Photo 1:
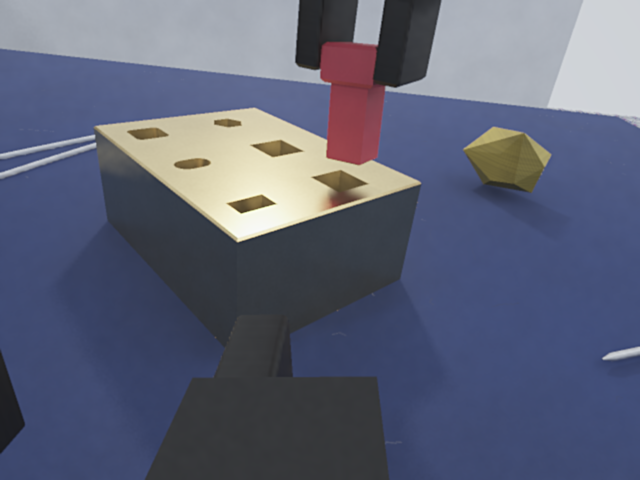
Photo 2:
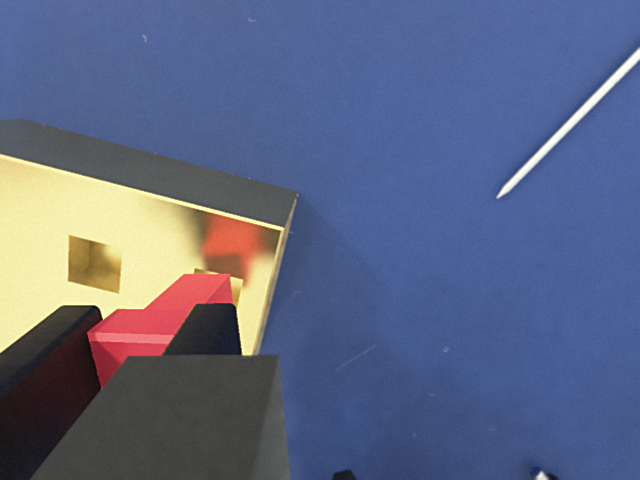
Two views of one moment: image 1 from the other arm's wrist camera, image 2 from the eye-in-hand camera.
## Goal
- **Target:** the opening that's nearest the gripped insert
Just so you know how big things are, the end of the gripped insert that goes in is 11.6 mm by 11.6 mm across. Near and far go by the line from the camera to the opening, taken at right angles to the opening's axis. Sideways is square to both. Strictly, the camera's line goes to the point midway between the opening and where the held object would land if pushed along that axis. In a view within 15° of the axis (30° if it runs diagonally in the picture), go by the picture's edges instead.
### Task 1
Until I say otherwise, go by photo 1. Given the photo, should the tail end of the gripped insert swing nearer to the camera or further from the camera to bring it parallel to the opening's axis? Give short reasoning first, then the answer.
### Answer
If it were straight, the gripped insert would be seen about 70° from end-on
It's seen about 75° from end-on
Its tail end leans 75 - 70 = 5° further from the camera, so its leading end points nearer to the camera
So: Nearer

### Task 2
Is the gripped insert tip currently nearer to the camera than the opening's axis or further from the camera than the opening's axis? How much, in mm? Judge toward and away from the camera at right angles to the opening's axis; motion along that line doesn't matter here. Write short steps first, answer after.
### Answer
Photo 1: leading end at (351, 158), opening at (339, 180)
Photo 2: leading end at (210, 294), opening at (215, 294)
Let g be the gap along the axis, d the offset away from photo 1's camera, and s the offset to the right in photo 1
s ≈ 2.7 mm
In photo 1 it looks 7.0 mm out along the axis: 0.92 g + 0.38 d = 7.0
In photo 2 it looks -1.0 mm across the axis (right is positive): -0.87 d + 0.49 s = -1.0
Solving: g = 6.5 mm, d = 2.7 mm
So: 2.7 mm further

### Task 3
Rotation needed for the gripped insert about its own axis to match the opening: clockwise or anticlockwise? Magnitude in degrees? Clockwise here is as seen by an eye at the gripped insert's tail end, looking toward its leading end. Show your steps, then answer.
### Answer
Across its leading end, its midline runs from (336, 155) to (367, 162)
Matched to the opening, that would run from (339, 154) to (364, 162)
So it's rolled about 17° anticlockwise
So: 17 degrees clockwise

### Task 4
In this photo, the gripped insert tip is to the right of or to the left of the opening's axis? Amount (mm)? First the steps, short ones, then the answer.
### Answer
Leading end at (351, 158), opening at (339, 180)
Gap along the axis ≈ 6.5 mm
Pushed straight in, it lands at (349, 178)
Its miss has a component of 8.8 px to the right
Scale that way ≈ 3.23 px/mm
Offset = 8.8 / 3.23 = 2.7 mm
So: 2.7 mm right

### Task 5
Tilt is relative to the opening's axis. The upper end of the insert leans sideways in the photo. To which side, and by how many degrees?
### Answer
Left, 2°

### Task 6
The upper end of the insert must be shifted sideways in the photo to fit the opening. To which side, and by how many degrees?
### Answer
Right, 2°
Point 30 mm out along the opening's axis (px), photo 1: (352, 79)
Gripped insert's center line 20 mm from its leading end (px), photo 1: (358, 90)
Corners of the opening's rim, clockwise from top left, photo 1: (310, 177), (340, 169), (369, 183), (339, 192)
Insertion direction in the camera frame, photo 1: [-0.10, 0.86, 0.50]
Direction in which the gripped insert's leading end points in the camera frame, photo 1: [-0.06, 0.90, 0.43]
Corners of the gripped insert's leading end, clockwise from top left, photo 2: (186, 274), (229, 275), (233, 314), (192, 313)
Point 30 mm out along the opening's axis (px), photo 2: (169, 370)
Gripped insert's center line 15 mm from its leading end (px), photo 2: (183, 326)
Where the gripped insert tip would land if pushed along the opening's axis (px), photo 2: (217, 282)

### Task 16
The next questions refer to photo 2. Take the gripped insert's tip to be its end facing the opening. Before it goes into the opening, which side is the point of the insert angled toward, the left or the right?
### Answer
It's angled toward the right.

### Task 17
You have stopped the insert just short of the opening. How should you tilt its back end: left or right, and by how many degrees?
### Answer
Right, 5°
